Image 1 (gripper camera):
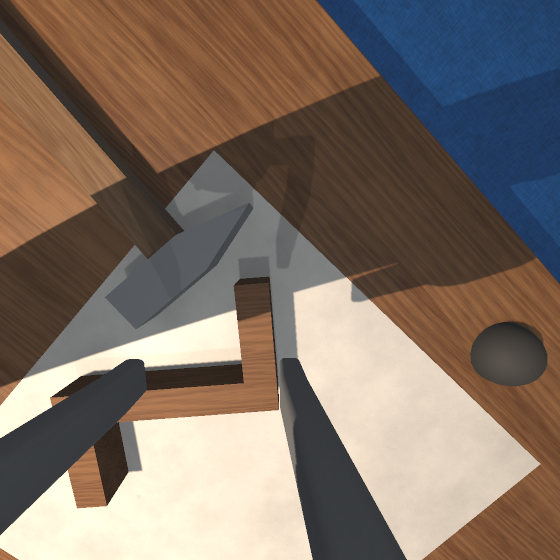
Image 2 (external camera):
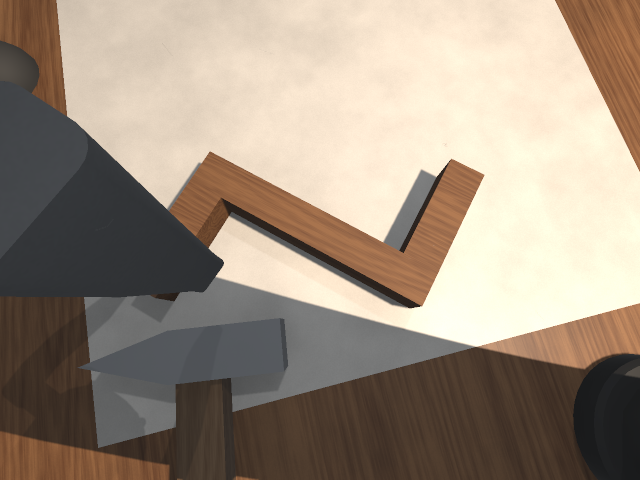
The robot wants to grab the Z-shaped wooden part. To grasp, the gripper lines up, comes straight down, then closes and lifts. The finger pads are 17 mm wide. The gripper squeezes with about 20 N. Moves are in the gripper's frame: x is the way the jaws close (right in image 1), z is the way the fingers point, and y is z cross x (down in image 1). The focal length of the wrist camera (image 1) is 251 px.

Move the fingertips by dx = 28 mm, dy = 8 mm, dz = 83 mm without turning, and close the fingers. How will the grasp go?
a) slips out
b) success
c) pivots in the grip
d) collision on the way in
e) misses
b
